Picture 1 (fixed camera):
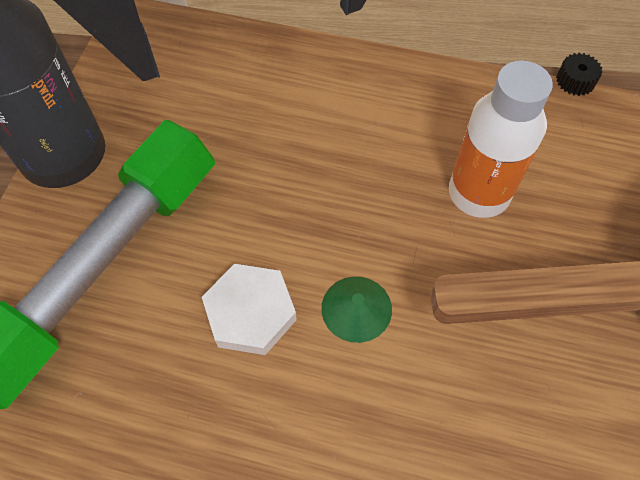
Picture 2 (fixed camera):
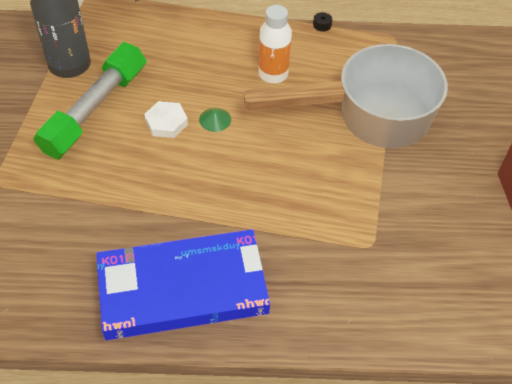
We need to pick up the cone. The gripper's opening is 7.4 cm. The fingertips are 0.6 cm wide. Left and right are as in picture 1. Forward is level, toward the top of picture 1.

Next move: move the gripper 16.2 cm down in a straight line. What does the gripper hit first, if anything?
Nothing
